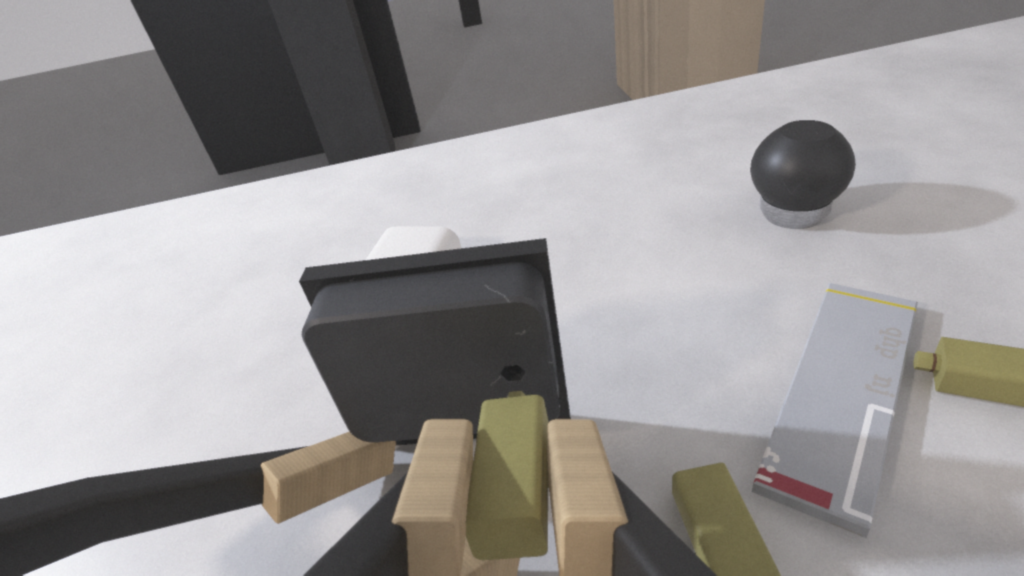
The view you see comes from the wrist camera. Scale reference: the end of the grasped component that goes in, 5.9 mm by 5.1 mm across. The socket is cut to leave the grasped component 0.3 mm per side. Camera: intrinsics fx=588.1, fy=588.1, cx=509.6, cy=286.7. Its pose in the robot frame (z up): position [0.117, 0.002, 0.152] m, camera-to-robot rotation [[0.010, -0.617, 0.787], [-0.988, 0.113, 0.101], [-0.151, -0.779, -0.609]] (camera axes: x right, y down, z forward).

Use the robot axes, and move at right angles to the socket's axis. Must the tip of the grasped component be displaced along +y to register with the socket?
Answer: Yes
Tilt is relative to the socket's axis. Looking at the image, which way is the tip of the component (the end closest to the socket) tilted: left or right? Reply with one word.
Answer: right
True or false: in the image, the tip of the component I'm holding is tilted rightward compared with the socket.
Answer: True
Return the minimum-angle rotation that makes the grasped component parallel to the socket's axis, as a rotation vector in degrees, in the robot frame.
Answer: [0, -8, 2]
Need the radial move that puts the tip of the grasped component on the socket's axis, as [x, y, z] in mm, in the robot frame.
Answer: [0.0, 1.0, 0.2]
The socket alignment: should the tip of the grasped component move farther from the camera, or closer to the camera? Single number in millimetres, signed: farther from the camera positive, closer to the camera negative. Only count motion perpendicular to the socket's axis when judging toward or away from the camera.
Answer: 0.0
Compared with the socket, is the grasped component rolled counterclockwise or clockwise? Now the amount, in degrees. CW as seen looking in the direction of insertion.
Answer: Counterclockwise, 3 deg
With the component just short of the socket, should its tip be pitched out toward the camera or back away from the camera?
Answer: Out toward the camera
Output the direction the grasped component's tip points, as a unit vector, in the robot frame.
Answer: [0.99, -0.03, -0.14]
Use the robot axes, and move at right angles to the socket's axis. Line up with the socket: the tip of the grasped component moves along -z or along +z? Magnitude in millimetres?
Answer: +z, 0.2 mm
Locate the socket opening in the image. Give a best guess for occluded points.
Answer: x=513, y=374
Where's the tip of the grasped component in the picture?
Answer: x=517, y=399
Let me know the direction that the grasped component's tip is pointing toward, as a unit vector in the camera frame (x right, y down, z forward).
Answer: [0.06, -0.50, 0.86]
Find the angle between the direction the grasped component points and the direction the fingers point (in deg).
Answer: 18 deg
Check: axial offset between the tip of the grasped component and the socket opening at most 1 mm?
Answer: No
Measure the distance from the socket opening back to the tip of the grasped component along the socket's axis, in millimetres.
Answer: 8.3 mm
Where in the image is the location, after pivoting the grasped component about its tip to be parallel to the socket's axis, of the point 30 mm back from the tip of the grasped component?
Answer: x=517, y=511
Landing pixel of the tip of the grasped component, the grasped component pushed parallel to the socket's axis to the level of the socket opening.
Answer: x=517, y=374
